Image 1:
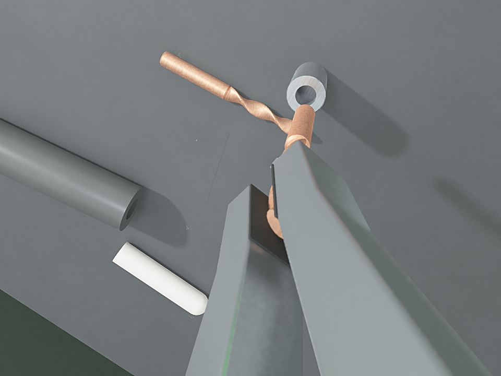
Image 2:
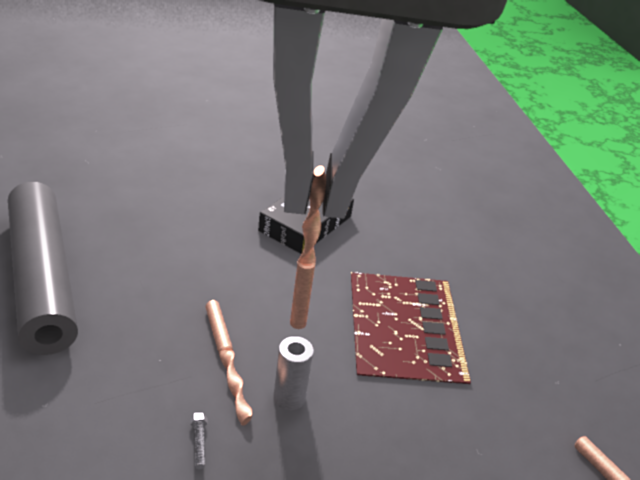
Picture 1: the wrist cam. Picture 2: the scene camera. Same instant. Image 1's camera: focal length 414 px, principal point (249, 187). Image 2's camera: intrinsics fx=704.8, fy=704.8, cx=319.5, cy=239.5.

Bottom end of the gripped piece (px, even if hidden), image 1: (305, 113)
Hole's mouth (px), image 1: (305, 95)
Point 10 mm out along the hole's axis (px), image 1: (304, 101)
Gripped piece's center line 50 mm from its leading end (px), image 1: (294, 156)
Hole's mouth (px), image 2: (296, 348)
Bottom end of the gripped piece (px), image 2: (297, 324)
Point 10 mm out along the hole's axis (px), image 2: (298, 335)
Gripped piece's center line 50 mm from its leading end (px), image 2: (308, 248)
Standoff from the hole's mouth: 21 mm
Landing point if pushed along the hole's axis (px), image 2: (294, 352)
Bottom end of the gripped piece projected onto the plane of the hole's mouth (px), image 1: (308, 101)
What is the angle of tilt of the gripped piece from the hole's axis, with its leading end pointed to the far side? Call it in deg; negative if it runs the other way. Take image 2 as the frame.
0
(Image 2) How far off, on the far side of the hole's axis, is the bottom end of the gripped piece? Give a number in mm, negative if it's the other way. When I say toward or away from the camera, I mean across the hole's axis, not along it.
-3
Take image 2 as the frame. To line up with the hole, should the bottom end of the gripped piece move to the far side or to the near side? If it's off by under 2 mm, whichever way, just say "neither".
Far side
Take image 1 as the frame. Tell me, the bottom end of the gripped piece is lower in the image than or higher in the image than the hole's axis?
Lower
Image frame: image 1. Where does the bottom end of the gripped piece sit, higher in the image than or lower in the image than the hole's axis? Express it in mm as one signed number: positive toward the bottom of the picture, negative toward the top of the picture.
3
